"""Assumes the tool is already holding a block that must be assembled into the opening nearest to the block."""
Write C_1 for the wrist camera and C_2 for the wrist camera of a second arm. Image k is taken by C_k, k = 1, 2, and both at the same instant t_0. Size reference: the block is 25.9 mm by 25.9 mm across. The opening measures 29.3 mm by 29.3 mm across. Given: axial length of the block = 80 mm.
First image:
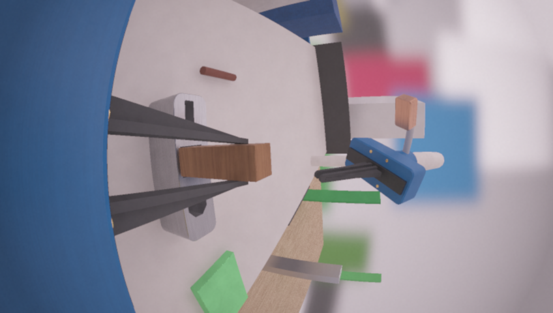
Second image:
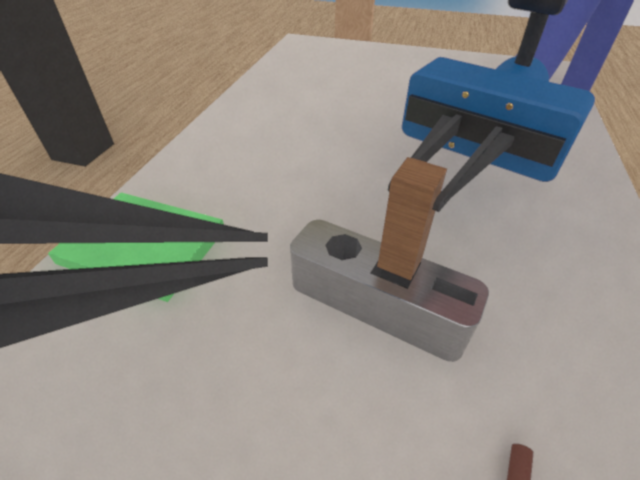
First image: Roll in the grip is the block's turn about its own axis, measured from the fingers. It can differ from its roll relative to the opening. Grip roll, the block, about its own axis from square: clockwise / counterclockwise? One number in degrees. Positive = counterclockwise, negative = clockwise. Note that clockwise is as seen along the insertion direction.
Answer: +7

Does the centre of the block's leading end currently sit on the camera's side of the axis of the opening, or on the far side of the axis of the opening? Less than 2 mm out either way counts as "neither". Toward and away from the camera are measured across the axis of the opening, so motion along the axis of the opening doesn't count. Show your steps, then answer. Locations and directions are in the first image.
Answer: The first image: tip at (189, 160), opening at (192, 160)
The second image: tip at (400, 262), opening at (396, 267)
Let g be the gap along the axis, d the offset away from the first image's camera, and s the offset downward in the first image
s ≈ -0.1 mm
In the first image it looks -2.9 mm out along the axis: 0.69 g + 0.73 d = -2.9
In the second image it looks 4.8 mm out along the axis: 0.67 g - 0.69 d + 0.27 s = 4.8
Solving: g = 1.6 mm, d = -5.5 mm
=> camera's side

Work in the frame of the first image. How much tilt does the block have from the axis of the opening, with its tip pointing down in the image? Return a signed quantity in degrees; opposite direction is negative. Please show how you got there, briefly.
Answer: Tip at (189, 160)
50 mm back along its center line: (231, 160)
If it were straight, that would be at (231, 160)
The difference has a component of 0.0 px up in the image
At about 1.23 px/mm, that's 0.0 / 1.23 = 0.0 mm
Its back end leans asin(0.0 / 50) = 0° that way
=> 0
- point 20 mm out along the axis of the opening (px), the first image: (207, 160)
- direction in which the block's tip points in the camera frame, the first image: [-0.92, 0.00, 0.40]
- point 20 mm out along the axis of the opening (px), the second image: (400, 249)
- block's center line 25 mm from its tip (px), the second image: (405, 238)
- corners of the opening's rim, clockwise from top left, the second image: (385, 248), (421, 262), (407, 289), (369, 273)
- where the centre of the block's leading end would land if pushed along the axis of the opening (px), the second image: (399, 263)
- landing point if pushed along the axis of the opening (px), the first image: (188, 160)
